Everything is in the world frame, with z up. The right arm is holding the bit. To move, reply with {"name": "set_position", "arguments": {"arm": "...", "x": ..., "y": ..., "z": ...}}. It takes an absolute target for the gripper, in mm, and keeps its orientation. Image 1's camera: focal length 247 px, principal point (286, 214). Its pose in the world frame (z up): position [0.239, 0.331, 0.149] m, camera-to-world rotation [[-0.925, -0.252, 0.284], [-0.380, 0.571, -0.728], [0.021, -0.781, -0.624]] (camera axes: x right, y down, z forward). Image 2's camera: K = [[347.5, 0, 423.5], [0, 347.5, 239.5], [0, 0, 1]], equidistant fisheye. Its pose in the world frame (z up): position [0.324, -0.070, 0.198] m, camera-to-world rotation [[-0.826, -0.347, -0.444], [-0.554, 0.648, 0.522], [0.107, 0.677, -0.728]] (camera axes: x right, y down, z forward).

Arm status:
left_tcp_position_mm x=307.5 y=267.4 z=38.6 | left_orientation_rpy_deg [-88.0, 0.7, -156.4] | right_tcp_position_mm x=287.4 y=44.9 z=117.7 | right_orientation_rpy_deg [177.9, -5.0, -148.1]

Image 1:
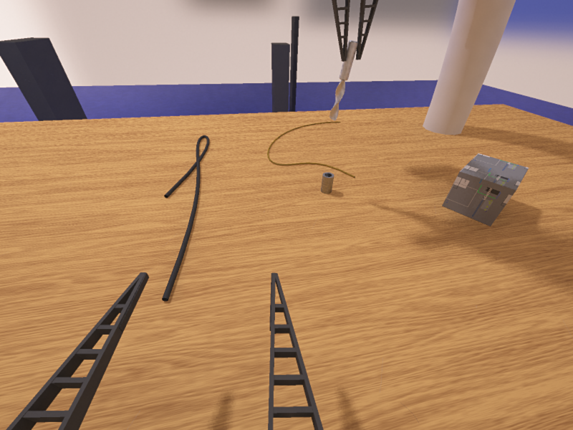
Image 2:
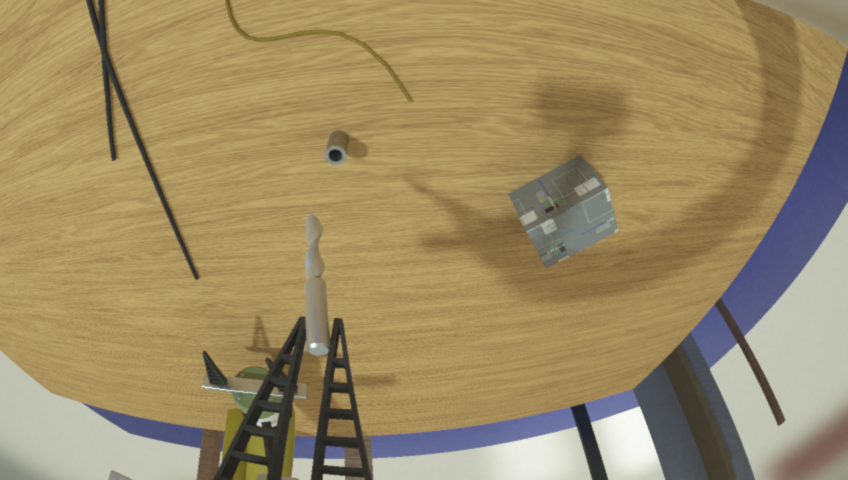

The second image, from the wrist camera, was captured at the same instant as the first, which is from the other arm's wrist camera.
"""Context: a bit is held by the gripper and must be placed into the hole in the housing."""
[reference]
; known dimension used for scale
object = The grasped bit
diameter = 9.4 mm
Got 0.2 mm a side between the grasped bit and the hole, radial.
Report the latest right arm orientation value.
[177.9, -5.0, -148.1]
